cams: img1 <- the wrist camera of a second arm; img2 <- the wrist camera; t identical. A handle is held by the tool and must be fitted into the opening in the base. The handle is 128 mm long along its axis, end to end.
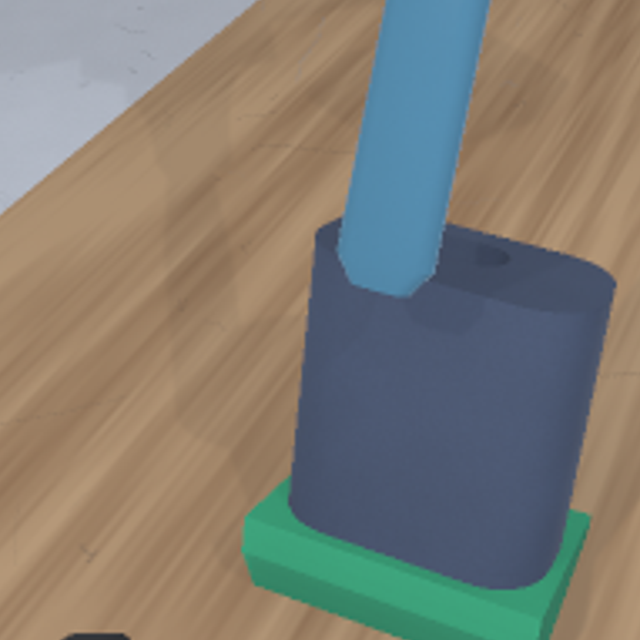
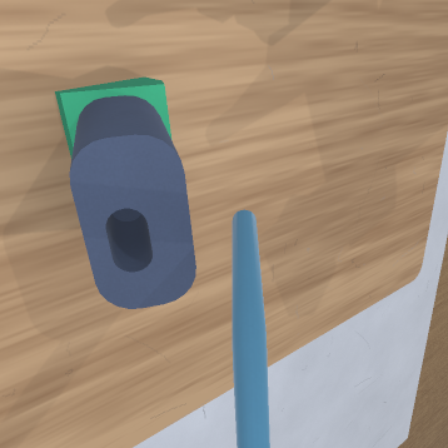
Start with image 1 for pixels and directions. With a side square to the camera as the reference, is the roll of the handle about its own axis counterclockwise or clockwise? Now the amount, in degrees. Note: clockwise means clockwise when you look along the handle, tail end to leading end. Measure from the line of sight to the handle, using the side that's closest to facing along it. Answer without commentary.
Clockwise, 24°

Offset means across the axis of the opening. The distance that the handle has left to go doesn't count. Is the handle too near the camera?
Yes

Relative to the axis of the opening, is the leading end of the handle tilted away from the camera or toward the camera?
Toward

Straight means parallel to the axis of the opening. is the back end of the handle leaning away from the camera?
yes

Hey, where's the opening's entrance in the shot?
(456, 248)

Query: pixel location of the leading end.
(379, 289)

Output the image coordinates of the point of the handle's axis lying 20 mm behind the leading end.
(408, 149)

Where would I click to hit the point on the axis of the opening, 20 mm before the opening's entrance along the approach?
(473, 133)

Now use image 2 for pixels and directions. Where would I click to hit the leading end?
(244, 227)

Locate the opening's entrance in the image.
(130, 241)

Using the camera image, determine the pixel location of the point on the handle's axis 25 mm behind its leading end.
(246, 275)

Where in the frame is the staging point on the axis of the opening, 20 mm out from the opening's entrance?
(134, 278)

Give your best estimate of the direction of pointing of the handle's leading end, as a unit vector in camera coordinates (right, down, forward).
[-0.05, -0.55, 0.84]

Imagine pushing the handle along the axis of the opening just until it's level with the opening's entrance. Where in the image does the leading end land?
(241, 223)

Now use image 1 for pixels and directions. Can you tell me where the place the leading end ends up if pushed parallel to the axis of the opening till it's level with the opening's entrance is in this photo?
(377, 308)
